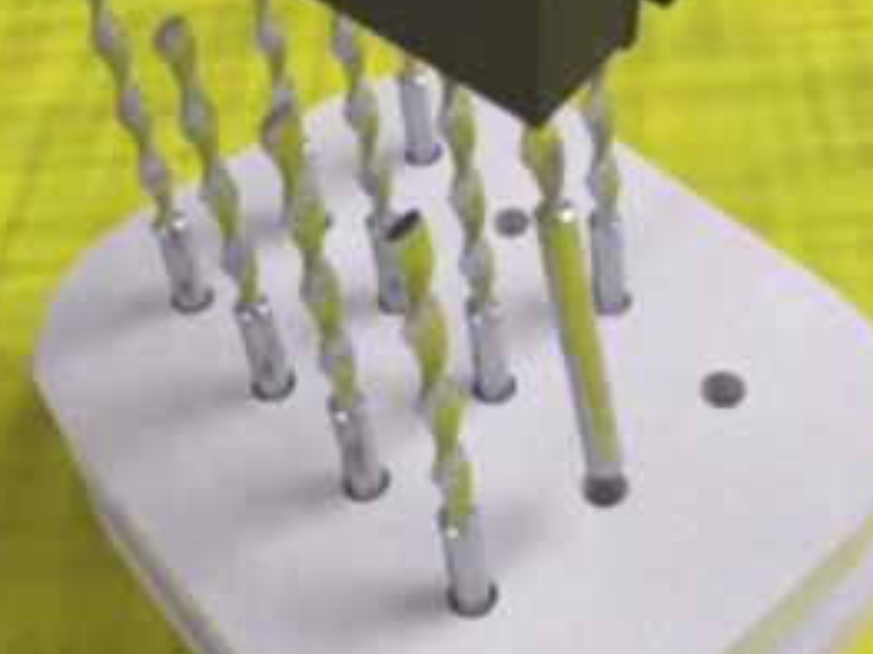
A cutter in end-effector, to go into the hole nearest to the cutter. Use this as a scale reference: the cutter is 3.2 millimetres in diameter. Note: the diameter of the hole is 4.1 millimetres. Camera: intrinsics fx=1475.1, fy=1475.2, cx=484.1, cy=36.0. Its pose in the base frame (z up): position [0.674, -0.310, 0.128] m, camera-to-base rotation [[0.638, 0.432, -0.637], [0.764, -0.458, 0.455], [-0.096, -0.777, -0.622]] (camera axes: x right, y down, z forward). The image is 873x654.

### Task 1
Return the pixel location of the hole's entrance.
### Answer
(604, 486)
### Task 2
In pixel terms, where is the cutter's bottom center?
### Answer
(605, 465)
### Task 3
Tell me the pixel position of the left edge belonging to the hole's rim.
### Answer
(579, 488)
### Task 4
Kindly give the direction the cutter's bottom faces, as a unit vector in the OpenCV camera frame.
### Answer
[0.19, 0.87, 0.46]
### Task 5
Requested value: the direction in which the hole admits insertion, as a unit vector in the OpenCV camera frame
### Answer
[0.10, 0.78, 0.62]
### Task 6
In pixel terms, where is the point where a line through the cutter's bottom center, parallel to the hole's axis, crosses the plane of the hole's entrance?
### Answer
(609, 517)
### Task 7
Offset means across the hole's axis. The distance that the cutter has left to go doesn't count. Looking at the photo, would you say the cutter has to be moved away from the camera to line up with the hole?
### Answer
Yes
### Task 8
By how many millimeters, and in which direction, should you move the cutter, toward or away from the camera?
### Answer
2.9 mm away from the camera
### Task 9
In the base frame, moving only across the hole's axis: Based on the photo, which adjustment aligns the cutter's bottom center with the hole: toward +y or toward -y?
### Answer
+y
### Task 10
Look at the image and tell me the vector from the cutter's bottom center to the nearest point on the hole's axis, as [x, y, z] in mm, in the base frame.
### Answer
[-2.4, 1.7, 0.0]
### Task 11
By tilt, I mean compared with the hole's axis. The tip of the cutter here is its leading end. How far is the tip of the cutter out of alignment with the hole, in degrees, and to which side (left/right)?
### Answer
5 degrees, right
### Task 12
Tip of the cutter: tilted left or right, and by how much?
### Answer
Right by 5°
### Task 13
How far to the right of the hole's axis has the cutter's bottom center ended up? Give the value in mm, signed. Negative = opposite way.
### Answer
0.2
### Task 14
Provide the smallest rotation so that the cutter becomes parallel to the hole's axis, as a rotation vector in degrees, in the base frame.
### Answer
[3, 11, 0]
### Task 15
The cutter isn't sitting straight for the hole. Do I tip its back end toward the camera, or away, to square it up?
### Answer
Toward
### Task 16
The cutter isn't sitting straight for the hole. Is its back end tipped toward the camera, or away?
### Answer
Away
